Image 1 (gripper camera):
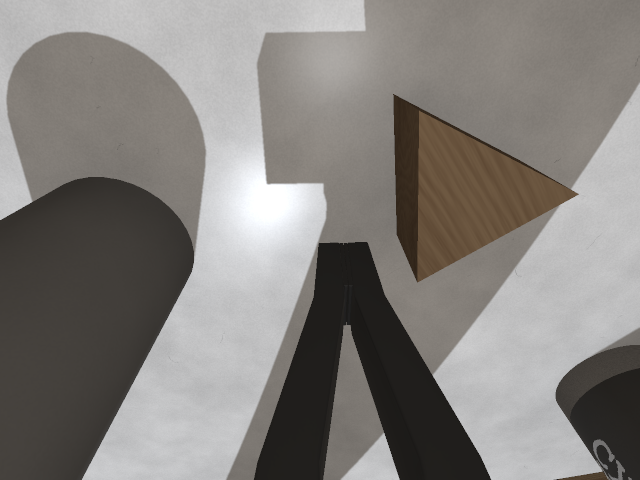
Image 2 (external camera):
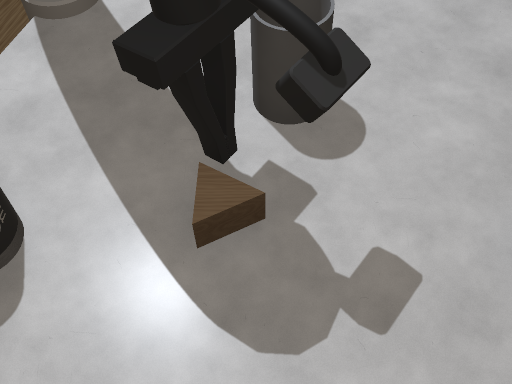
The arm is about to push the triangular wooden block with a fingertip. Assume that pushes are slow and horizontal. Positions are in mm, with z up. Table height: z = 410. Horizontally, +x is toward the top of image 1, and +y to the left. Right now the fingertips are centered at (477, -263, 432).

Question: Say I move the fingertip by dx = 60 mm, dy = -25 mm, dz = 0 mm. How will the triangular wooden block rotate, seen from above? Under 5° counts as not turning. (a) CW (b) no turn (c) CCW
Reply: a

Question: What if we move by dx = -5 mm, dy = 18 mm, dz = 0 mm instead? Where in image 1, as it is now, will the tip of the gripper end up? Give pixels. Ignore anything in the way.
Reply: (300, 273)

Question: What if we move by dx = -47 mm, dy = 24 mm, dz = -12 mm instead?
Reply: (291, 325)
